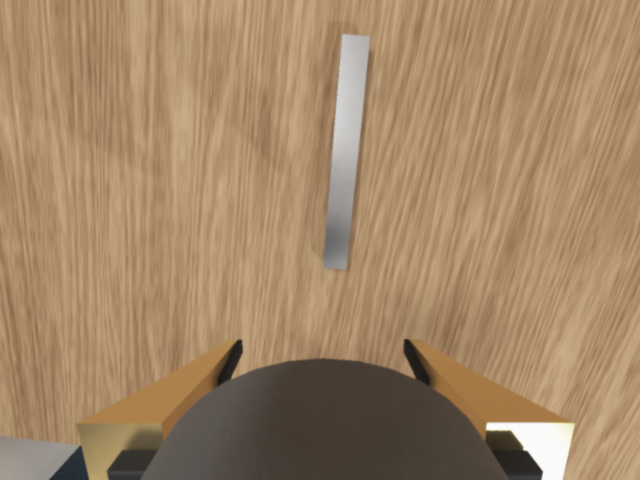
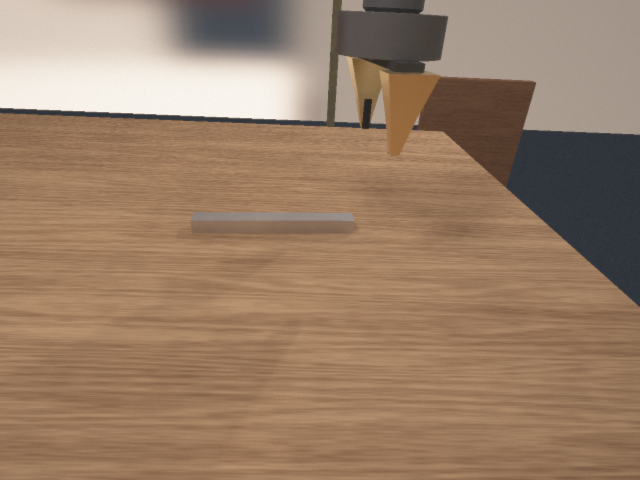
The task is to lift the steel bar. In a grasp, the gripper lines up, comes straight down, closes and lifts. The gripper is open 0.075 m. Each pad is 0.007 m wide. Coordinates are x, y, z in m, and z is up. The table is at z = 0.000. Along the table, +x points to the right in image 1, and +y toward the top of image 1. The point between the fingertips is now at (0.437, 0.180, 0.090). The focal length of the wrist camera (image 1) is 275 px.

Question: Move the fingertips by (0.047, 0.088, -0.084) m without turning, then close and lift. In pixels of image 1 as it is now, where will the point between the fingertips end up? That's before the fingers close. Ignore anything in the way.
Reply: (390, 161)

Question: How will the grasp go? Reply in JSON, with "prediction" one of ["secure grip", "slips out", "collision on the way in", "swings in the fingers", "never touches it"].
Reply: {"prediction": "collision on the way in"}
